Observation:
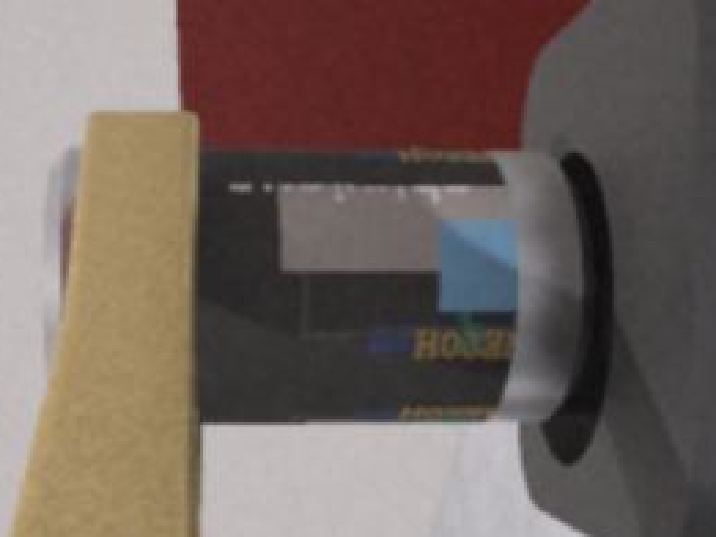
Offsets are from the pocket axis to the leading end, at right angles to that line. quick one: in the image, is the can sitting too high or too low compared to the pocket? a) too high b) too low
a

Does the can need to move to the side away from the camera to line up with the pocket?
Yes

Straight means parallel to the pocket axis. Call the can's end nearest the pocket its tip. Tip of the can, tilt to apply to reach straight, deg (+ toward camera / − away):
4.9°
